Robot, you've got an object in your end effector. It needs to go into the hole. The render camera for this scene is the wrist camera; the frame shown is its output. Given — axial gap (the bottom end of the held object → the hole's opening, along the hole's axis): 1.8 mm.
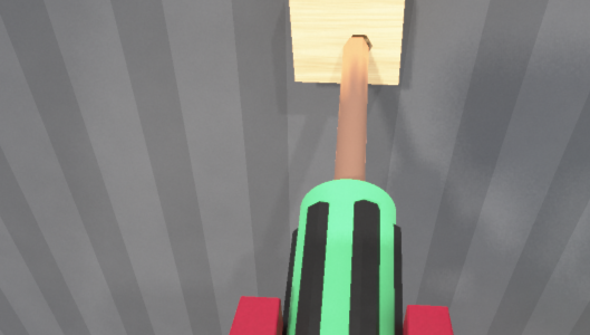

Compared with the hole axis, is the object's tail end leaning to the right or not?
yes
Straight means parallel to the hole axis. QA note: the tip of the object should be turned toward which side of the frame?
Right
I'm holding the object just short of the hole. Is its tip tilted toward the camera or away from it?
Toward the camera.
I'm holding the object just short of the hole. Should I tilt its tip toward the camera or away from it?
Away from the camera.
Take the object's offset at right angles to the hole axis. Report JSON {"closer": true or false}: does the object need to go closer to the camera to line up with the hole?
{"closer": false}
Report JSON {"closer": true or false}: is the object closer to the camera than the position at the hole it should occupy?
{"closer": true}
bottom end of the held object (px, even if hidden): [356, 46]
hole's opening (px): [359, 45]
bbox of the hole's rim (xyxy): [346, 34, 372, 56]
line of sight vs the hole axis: 31 deg
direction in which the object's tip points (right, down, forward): [0.06, -0.81, 0.59]
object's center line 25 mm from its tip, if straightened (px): [350, 91]
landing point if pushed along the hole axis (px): [356, 43]
